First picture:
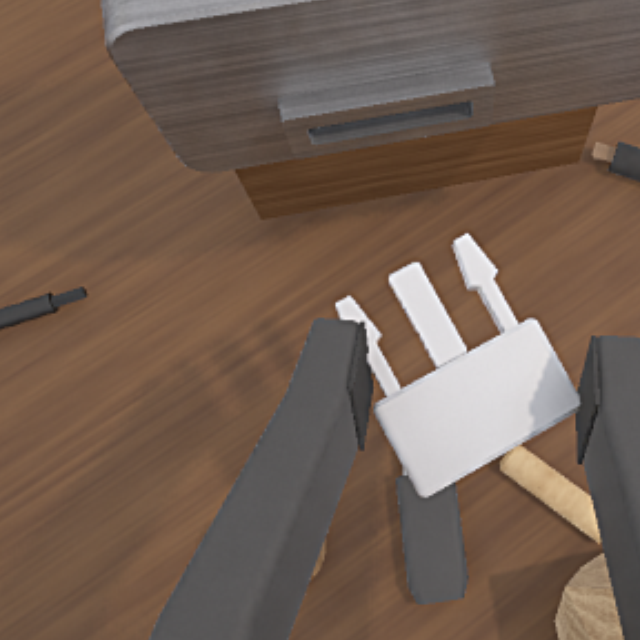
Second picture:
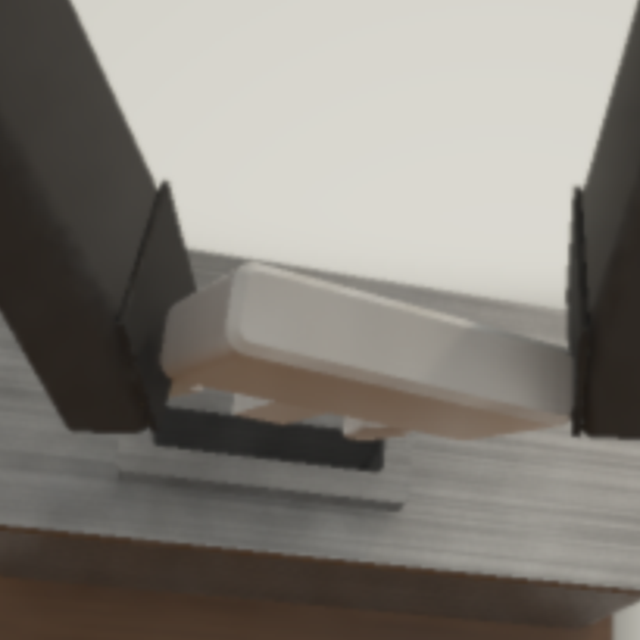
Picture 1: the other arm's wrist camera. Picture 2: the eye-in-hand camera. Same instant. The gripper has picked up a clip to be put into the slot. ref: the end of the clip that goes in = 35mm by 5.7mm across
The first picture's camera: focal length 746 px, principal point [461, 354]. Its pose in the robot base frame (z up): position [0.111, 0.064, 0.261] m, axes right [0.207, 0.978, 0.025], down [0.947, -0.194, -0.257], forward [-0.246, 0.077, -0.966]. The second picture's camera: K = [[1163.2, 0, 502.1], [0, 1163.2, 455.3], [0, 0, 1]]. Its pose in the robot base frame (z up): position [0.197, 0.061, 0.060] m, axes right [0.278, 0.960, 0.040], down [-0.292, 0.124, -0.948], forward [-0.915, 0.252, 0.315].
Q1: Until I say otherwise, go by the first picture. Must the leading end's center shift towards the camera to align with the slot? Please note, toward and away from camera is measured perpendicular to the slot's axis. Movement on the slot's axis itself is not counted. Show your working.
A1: The first picture: leading end at [402, 270], slot at [392, 123]
The second picture: leading end at [259, 398], slot at [271, 439]
Let g be the gap along the axis, d the offset away from the first picture's camera, and s the offset to the right in the first picture
s ≈ -4.2 mm
In the first picture it looks 29.5 mm out along the axis: 0.85 g + 0.53 d + 0.01 s = 29.5
In the second picture it looks 4.7 mm out along the axis: 0.32 g - 0.92 d + 0.21 s = 4.7
Solving: g = 31.7 mm, d = 4.9 mm
=> Yes
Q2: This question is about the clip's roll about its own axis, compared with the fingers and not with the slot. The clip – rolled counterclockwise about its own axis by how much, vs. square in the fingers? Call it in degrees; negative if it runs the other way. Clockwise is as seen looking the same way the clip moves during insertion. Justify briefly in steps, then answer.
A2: Across its leading end, its midline runs from [336, 305] to [467, 236]
Square in the fingers, that would run from [337, 306] to [467, 234]
So it's rolled about 7° clockwise
=> -7
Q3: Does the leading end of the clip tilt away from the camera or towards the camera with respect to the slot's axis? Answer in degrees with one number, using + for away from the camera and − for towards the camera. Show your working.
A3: If it were straight, the clip would be seen about 69° from end-on
It's seen about 80° from end-on
Its tail end leans 80 - 69 = 11° away from the camera, so its leading end points towards the camera
=> -11
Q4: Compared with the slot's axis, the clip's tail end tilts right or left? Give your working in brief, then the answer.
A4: Leading end at [402, 270]
30 mm back along its center line: [471, 394]
If it were straight, that would be at [430, 407]
The difference has a component of 43.0 px right
At about 4.86 px/mm, that's 43.0 / 4.86 = 8.8 mm
Its tail end leans asin(8.8 / 30) = 17° that way, so its leading end points left
=> Right
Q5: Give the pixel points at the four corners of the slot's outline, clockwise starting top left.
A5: [306, 129], [474, 100], [472, 117], [311, 145]
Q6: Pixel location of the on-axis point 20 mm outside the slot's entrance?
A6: [409, 206]
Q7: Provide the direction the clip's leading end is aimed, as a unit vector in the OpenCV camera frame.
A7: [-0.48, -0.87, 0.04]
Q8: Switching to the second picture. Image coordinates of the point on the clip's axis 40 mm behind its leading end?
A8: [405, 354]
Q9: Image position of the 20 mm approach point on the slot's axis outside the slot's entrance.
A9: [285, 396]
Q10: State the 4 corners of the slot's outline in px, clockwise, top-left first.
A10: [155, 404], [386, 434], [383, 473], [149, 445]
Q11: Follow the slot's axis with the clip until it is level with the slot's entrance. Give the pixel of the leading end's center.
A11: [241, 467]
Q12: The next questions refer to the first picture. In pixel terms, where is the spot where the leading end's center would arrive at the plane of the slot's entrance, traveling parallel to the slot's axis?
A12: [375, 139]
